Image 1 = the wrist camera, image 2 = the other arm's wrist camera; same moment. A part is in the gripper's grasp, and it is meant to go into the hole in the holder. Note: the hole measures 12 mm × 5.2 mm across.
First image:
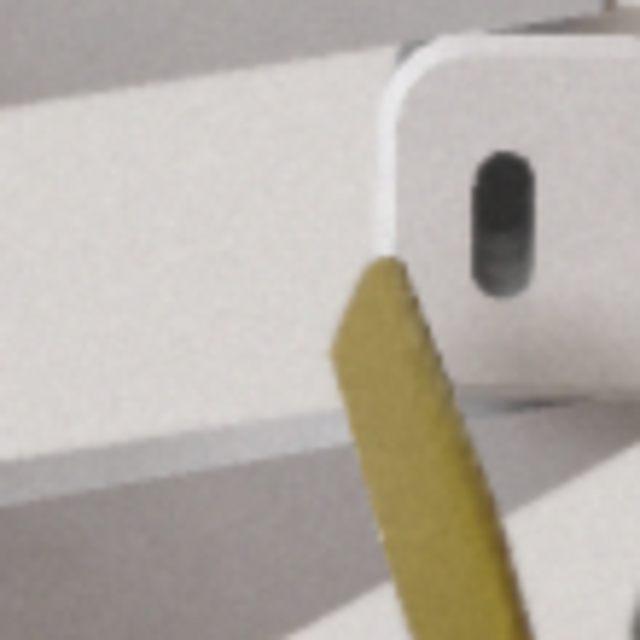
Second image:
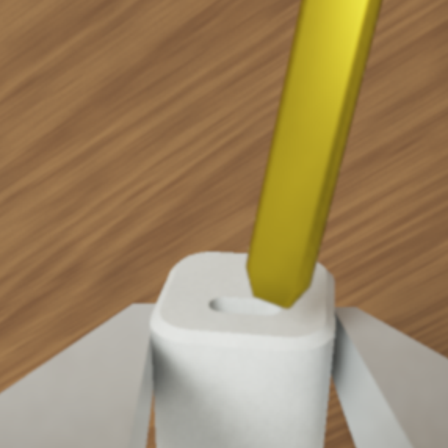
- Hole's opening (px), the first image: (503, 225)
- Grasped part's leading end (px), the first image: (363, 298)
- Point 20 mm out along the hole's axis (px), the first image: (505, 267)
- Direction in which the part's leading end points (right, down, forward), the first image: [-0.14, -0.49, 0.86]
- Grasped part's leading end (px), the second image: (271, 301)
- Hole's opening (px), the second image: (244, 305)
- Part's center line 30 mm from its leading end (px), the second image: (321, 85)
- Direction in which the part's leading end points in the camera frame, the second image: [-0.17, 0.91, 0.38]
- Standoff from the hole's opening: 7 mm
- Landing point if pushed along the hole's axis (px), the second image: (269, 343)
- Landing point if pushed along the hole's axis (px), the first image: (366, 282)
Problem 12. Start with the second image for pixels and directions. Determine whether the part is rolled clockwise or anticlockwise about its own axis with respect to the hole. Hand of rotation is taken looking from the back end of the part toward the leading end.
Clockwise
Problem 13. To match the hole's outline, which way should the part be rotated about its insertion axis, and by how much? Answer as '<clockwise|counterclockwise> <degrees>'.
counterclockwise 24
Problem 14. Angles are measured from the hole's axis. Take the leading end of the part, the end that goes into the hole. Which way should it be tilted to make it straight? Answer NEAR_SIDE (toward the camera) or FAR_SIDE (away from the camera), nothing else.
FAR_SIDE
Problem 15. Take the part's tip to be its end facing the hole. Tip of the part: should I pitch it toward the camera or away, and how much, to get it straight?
Away, 8°
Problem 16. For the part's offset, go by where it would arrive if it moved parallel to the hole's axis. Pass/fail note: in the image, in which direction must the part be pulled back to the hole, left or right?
Left
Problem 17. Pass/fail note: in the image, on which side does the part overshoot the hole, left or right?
Right
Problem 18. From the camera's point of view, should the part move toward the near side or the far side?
Toward the far side.
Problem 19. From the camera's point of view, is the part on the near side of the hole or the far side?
The near side.
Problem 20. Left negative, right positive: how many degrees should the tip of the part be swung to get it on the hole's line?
10°
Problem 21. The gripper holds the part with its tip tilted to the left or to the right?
The tip is tilted to the left.
